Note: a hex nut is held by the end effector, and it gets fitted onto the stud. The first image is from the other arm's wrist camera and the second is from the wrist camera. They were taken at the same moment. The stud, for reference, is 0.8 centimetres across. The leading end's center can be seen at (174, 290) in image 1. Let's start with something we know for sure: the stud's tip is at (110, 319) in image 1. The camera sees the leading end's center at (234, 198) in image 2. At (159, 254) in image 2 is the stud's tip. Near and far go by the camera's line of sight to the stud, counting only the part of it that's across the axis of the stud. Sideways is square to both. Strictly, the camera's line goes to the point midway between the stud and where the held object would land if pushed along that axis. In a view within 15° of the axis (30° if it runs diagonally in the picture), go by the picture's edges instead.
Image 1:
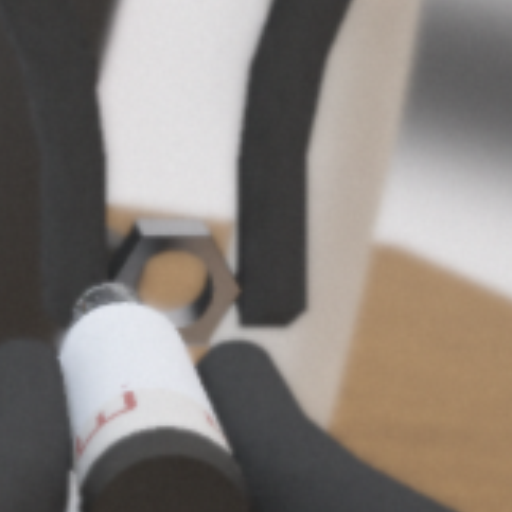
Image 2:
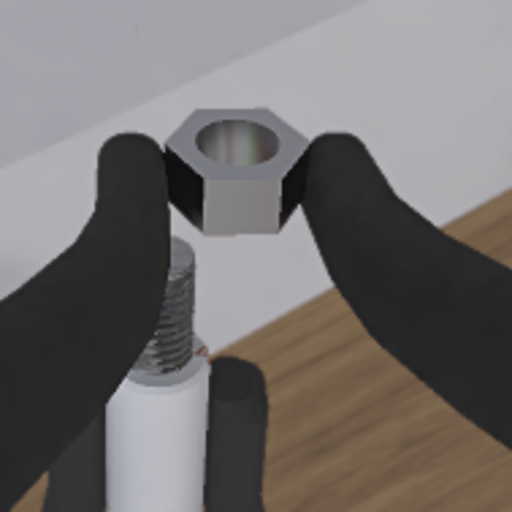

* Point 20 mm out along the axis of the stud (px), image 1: (96, 269)
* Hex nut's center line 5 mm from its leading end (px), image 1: (168, 278)
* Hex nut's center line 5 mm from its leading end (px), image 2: (236, 157)
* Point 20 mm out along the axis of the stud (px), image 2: (162, 91)
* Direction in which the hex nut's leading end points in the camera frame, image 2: [-0.01, 0.87, 0.49]
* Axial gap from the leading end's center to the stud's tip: 7.9 mm
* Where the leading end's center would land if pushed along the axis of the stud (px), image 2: (230, 259)
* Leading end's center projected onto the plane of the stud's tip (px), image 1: (184, 311)
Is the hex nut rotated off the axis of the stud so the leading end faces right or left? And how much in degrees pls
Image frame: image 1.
0°
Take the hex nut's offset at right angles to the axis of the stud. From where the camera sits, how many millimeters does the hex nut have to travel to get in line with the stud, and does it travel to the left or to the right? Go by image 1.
7.3 mm, to the left
